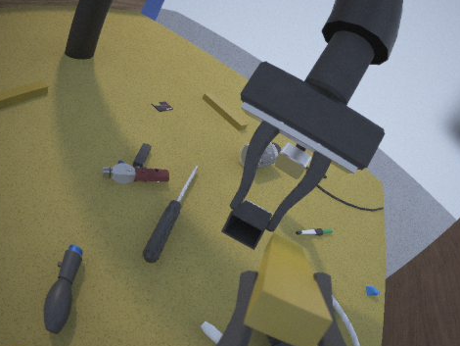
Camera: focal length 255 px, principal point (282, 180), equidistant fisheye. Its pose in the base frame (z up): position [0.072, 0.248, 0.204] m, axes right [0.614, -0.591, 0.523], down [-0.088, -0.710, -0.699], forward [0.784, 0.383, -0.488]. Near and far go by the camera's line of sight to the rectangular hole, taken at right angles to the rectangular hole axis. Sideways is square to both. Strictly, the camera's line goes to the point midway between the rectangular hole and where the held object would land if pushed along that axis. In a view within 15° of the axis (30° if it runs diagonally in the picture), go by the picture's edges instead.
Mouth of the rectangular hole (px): (242, 230)
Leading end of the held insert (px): (283, 247)
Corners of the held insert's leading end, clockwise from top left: (273, 232), (301, 247), (293, 262), (265, 247)
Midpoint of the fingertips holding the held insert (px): (285, 276)
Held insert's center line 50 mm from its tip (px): (284, 267)
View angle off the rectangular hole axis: 20°
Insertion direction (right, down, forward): [0.05, -0.07, 1.00]
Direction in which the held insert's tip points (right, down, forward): [-0.01, 0.06, 1.00]
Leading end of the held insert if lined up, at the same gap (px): (242, 231)
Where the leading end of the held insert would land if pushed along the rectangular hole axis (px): (283, 246)
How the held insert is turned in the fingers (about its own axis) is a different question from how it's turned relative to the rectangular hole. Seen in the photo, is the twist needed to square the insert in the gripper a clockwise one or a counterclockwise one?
It's a counterclockwise twist.
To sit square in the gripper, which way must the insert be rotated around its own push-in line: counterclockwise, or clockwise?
It must be rotated counterclockwise, by 26 degrees.
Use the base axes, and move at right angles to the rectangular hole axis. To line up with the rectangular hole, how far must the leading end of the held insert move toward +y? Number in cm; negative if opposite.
2.6
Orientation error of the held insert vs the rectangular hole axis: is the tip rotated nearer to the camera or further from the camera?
Further
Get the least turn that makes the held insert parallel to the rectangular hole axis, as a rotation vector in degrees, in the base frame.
[4, -7, 1]
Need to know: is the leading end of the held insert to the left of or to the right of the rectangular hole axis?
Right
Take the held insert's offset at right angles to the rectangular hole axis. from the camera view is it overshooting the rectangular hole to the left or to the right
to the right
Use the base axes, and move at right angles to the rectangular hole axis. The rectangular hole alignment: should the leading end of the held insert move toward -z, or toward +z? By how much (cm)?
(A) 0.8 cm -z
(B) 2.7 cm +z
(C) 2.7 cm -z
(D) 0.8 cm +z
A
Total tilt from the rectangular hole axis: 8°
